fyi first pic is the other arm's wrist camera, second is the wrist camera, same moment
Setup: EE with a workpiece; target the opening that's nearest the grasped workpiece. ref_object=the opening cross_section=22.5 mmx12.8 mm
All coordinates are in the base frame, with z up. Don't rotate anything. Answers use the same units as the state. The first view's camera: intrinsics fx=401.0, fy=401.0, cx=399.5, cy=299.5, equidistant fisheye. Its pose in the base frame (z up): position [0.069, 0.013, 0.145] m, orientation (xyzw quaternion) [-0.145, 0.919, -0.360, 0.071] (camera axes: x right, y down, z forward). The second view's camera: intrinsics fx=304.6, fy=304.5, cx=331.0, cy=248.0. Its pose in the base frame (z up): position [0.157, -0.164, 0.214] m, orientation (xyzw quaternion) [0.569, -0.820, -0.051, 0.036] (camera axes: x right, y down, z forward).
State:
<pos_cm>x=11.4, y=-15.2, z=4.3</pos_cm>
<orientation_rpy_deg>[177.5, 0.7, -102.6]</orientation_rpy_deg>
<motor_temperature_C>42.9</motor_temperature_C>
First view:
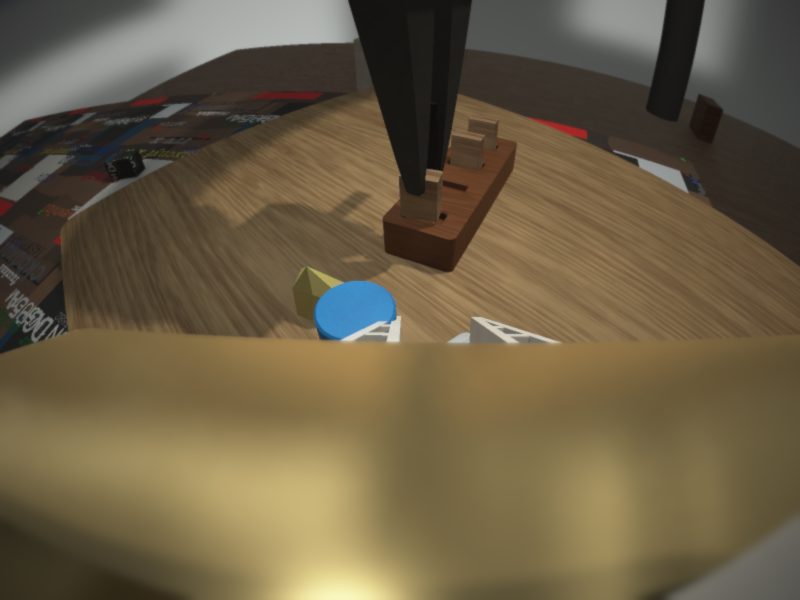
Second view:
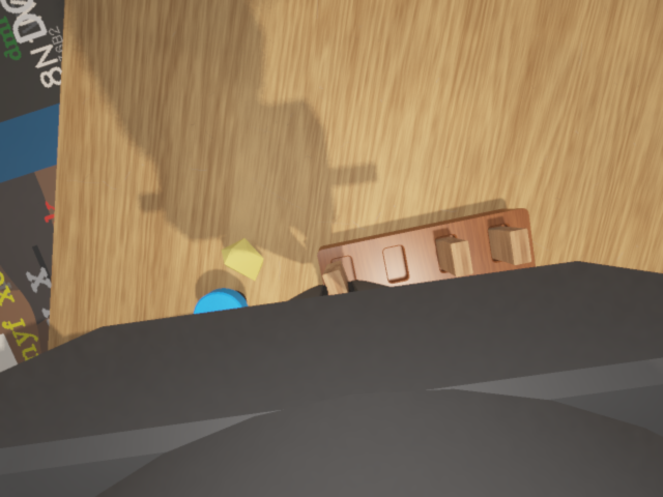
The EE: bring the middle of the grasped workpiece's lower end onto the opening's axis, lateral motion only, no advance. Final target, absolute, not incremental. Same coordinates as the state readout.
x=11.3, y=-15.6, z=4.3
